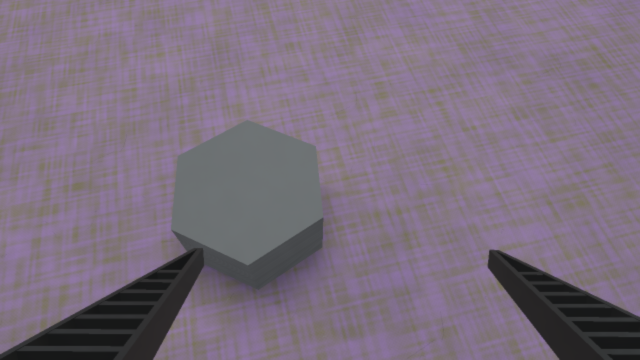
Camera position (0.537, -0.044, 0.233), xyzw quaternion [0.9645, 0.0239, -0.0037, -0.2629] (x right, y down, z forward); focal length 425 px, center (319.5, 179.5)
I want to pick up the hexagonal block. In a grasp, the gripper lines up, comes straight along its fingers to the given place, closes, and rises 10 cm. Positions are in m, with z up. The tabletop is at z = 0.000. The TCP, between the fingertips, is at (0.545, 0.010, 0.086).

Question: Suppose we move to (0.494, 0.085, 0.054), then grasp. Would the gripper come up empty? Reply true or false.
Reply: true
